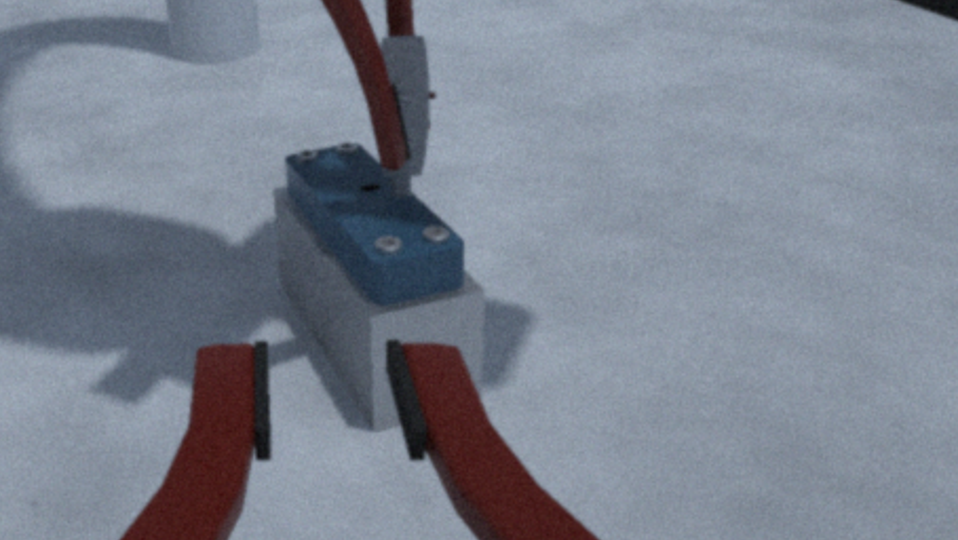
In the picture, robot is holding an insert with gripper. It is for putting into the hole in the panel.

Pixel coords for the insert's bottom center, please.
[401, 194]
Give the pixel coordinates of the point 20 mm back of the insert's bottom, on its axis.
[402, 122]
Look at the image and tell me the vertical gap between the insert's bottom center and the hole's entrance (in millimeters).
0.2
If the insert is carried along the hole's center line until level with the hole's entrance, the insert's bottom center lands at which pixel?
[401, 194]
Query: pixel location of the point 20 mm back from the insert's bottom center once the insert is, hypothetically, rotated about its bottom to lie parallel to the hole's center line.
[400, 121]
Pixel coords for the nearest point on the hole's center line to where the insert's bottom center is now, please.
[369, 186]
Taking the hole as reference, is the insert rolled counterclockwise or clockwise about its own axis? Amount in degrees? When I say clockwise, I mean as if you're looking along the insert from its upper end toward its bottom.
Can't tell exactly from this view: somewhere between 39° clockwise and 10° counterclockwise. A closer look or another angle would help.
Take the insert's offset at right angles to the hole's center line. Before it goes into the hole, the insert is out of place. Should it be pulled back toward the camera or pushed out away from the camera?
Pushed out
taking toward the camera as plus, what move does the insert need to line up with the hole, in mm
-4.3 mm
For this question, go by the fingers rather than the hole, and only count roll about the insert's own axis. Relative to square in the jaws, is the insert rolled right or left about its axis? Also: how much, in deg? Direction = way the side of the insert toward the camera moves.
Can't tell exactly from this view: somewhere between 11° right and 61° right. I'd look again from closer, or from another side.
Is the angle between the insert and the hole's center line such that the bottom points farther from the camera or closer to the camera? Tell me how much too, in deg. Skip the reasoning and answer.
2° farther
